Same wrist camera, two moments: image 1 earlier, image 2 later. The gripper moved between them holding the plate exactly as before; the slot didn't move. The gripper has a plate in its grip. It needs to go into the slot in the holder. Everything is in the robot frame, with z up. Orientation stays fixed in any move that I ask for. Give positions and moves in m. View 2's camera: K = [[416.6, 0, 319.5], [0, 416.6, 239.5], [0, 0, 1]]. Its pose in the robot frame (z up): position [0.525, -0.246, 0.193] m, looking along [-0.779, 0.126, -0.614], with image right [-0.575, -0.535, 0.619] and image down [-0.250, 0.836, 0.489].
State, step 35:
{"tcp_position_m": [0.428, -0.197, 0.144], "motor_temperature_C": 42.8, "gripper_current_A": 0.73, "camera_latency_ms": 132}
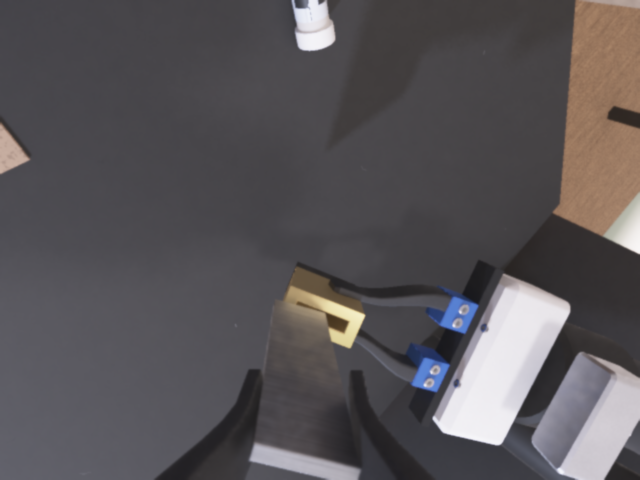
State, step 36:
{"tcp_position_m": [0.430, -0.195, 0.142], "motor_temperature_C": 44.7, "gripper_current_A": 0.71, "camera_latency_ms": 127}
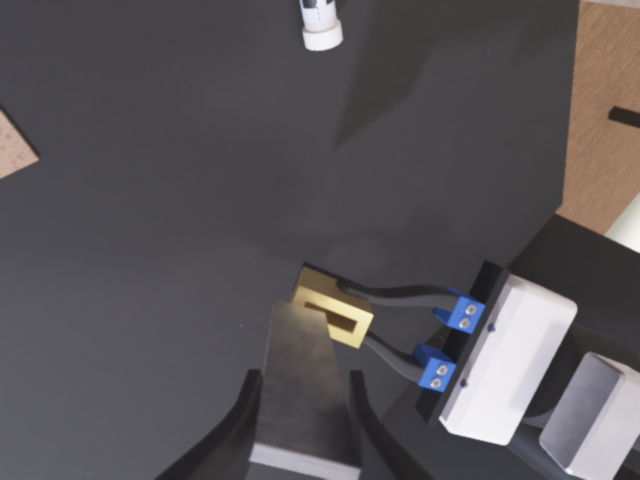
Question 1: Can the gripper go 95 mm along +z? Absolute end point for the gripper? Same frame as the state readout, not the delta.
[0.430, -0.195, 0.237]

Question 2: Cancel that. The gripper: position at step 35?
[0.428, -0.197, 0.144]
